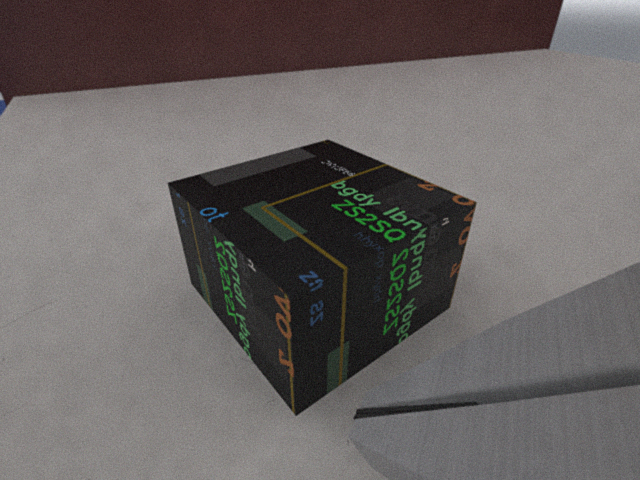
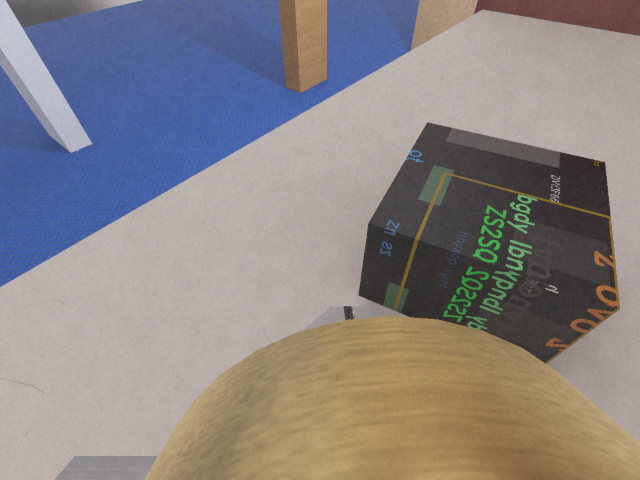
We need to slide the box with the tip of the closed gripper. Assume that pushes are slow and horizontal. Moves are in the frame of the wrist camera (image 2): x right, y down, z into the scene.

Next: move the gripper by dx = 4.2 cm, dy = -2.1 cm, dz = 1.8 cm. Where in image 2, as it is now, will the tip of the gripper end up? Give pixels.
(431, 265)

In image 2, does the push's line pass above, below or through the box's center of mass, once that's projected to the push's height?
Through it

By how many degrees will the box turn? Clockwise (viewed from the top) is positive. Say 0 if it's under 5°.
0
